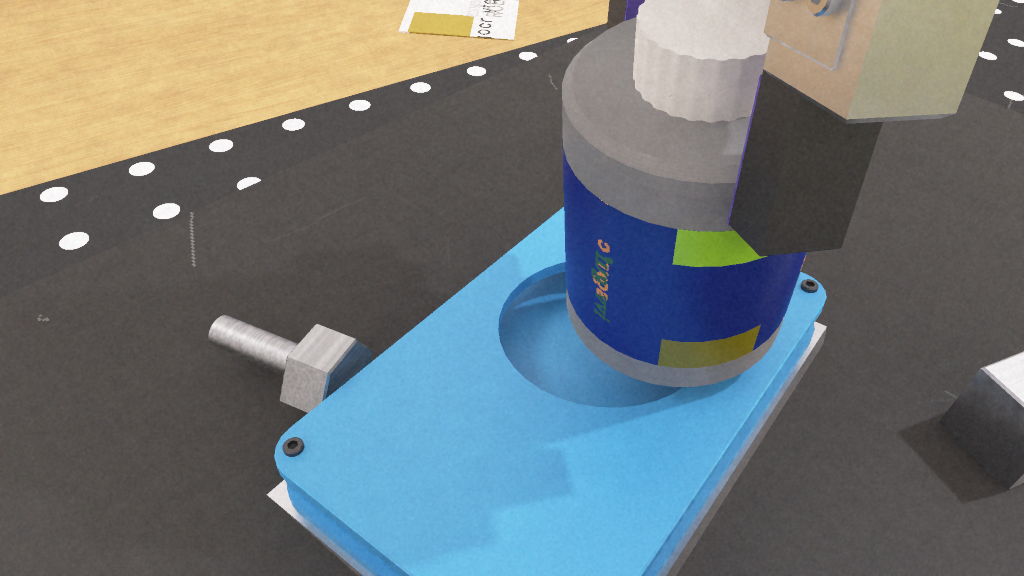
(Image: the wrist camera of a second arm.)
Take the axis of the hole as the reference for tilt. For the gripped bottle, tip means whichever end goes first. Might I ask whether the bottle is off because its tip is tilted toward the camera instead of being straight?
No

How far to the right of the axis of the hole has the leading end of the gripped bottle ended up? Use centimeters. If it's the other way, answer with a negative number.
+1.61

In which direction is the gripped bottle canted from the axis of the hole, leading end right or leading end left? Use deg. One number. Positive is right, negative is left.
+1.2

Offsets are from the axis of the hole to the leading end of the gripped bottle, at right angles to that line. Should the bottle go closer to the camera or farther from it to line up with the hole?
Closer

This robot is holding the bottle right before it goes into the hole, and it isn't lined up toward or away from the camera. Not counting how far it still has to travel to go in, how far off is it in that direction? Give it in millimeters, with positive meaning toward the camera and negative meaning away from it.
-4.7 mm
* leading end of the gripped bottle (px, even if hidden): (671, 301)
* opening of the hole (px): (603, 325)
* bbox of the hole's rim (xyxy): [498, 258, 710, 407]
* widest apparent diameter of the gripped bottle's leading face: 198 px
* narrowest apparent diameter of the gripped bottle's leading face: 150 px
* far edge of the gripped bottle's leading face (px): (677, 232)
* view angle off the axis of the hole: 45.9°
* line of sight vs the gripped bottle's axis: 39.2°
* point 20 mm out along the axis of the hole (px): (608, 264)
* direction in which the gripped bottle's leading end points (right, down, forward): [0.07, 0.64, 0.77]
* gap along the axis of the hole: 0.68 cm
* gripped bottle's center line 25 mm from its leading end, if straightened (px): (685, 221)
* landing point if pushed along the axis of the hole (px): (668, 321)
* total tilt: 9.1°
